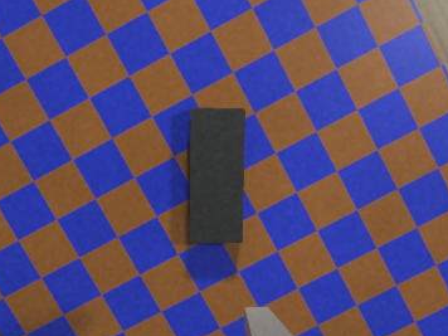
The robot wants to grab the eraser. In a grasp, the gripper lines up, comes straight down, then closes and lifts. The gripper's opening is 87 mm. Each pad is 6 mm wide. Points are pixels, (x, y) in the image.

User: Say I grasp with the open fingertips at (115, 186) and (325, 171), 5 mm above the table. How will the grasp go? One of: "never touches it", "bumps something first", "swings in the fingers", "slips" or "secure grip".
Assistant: secure grip
